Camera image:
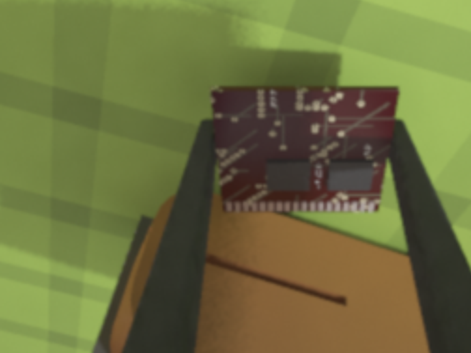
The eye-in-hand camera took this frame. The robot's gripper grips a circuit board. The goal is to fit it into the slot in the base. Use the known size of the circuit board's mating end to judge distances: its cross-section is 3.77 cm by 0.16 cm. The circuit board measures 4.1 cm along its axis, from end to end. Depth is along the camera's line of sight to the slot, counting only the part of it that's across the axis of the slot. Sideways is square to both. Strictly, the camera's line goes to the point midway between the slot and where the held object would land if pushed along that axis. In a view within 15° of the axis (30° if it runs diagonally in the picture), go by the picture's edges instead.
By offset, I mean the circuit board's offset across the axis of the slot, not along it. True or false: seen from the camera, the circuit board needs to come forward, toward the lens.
True

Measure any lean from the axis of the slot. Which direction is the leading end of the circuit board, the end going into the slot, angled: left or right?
right

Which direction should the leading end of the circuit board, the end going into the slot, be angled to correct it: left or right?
left

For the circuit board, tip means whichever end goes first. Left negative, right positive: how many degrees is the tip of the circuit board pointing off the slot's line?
19°

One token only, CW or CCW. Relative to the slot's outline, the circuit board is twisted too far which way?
CCW

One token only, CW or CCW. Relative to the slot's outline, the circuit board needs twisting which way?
CW

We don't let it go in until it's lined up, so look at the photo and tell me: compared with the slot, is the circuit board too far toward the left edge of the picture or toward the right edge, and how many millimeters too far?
Toward the left edge, 5.8 mm
